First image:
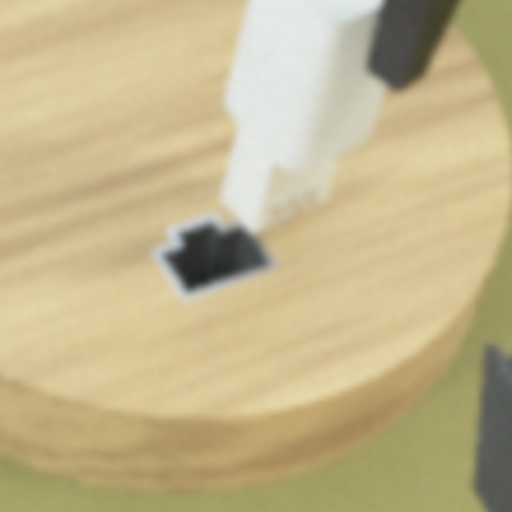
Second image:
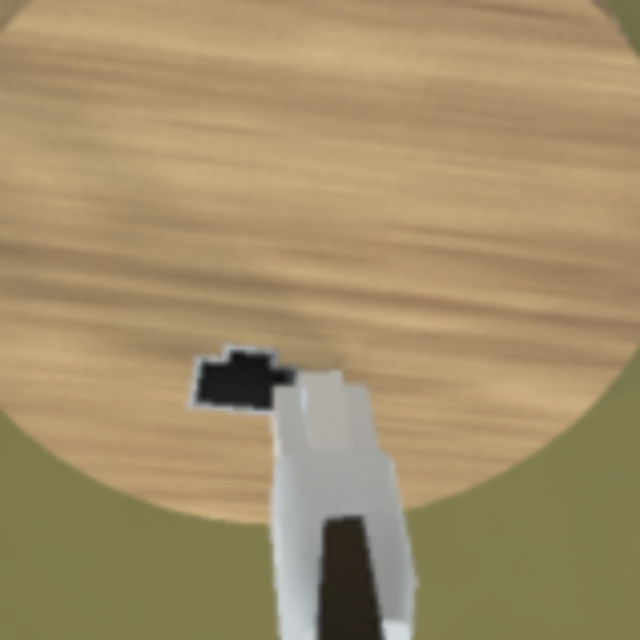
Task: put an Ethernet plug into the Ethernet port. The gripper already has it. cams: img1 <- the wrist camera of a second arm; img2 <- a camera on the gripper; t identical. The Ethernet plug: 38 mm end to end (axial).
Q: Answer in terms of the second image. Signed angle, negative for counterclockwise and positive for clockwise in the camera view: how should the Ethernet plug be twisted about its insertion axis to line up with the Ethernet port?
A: 7°
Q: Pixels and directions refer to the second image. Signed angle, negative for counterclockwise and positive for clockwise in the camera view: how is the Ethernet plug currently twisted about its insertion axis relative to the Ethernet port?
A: -7°
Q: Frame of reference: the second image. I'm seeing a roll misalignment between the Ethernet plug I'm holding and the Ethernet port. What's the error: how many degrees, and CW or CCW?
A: 7° CCW
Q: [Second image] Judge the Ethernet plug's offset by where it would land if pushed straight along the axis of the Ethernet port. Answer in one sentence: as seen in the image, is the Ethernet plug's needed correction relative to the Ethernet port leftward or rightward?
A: Its needed correction is leftward.
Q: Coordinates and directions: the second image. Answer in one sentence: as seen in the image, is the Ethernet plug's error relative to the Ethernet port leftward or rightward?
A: Its error is rightward.
